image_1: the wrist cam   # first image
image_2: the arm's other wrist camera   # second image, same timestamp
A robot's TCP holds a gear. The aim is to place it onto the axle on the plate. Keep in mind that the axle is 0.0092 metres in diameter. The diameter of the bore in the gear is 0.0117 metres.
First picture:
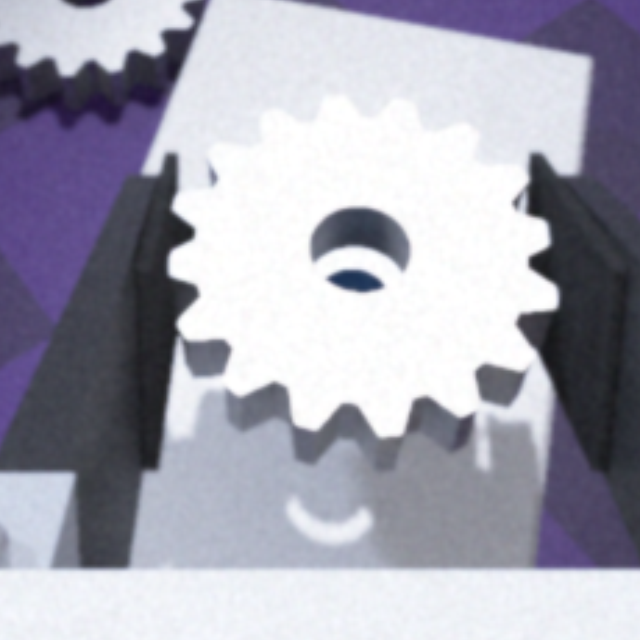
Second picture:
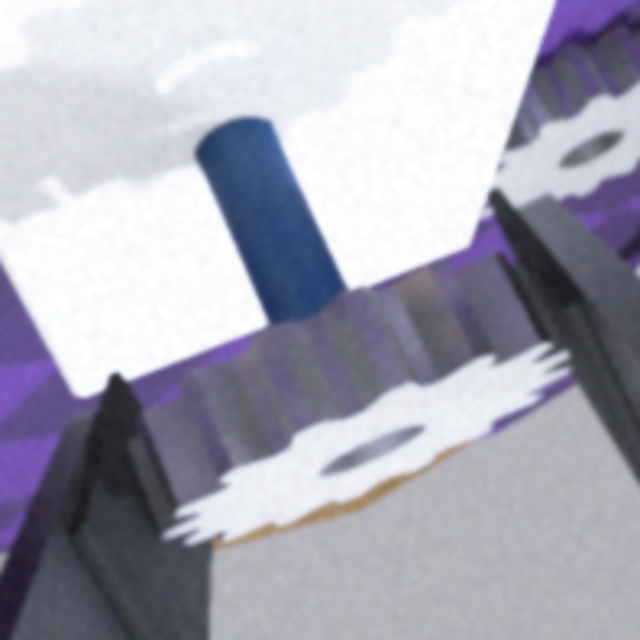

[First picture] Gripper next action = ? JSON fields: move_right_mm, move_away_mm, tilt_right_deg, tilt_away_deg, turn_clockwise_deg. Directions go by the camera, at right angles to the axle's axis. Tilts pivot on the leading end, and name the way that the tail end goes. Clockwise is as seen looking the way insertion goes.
{"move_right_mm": -0.2, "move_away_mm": -0.2, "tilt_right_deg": 1, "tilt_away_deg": 0, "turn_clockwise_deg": 0}
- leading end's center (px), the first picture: (355, 291)
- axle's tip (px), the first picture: (353, 297)
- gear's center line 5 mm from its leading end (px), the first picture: (358, 269)
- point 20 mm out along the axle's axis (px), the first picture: (364, 201)
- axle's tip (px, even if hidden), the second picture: (329, 353)
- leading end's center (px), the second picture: (331, 363)
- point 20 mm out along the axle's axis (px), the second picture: (414, 542)
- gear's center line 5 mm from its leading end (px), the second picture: (352, 409)
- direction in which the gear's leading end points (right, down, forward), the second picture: [-0.38, -0.85, 0.36]
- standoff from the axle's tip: 1.1 mm
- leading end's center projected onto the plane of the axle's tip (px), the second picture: (327, 354)
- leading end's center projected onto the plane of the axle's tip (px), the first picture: (355, 296)

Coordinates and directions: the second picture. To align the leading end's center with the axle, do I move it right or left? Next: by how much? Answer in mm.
0.2 mm right

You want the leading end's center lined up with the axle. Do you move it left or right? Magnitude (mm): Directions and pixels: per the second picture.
0.2 mm right

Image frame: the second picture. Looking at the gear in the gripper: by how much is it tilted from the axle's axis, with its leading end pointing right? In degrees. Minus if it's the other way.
-1
